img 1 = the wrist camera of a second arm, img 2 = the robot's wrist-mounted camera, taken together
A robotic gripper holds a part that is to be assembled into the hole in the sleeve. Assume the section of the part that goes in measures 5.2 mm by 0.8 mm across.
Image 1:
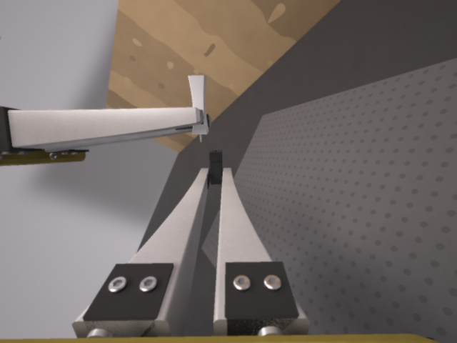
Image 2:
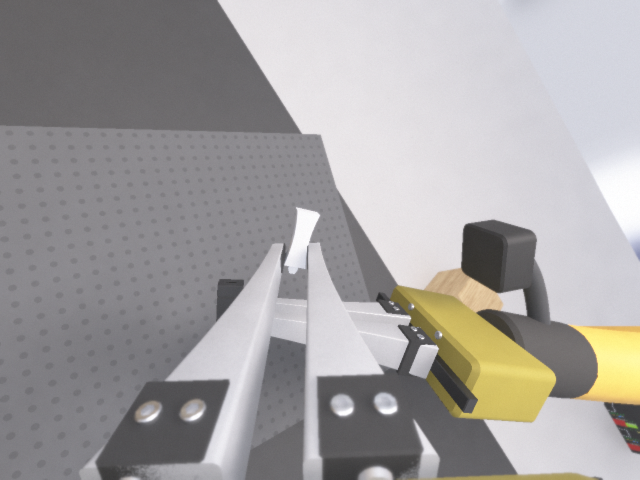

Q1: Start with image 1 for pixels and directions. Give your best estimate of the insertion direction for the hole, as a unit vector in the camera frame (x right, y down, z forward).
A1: [0.01, 0.98, 0.22]

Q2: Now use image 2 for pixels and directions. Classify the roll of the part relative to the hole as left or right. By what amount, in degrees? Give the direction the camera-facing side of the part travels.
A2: Can't tell exactly from this view: probably between 29 degrees left and 4 degrees right. A closer look or another angle would help.

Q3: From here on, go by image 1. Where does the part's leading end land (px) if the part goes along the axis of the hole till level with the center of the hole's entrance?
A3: (201, 157)

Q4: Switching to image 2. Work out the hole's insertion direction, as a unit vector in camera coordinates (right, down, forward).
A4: [-0.12, 0.96, 0.27]

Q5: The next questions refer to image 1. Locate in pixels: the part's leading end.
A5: (201, 141)

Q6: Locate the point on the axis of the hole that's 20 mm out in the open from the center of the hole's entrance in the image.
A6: (215, 122)

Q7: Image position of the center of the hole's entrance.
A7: (215, 150)

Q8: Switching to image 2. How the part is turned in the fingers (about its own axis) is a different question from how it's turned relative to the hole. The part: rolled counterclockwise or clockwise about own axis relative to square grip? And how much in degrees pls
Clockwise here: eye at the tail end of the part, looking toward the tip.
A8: Unclear from this view: somewhere between 2 degrees counterclockwise and 36 degrees counterclockwise. A closer look or another angle would help.

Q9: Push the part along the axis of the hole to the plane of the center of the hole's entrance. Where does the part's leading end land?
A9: (290, 289)

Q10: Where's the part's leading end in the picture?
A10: (291, 273)

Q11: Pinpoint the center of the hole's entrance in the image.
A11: (231, 282)

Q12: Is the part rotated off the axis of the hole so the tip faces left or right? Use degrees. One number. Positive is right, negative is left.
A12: -8

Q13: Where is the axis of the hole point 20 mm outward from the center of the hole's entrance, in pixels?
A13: (232, 247)

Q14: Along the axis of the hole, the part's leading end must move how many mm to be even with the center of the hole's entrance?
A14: 9.2 mm

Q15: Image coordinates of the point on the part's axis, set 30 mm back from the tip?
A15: (305, 219)

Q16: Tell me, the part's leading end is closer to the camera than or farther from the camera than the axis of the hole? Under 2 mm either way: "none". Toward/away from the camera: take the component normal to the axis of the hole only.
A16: closer

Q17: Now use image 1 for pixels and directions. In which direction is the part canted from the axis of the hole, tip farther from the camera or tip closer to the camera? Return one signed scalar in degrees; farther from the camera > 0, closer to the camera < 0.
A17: 8

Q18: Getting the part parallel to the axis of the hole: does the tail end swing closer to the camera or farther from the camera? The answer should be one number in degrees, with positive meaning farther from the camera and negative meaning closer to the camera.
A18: 8
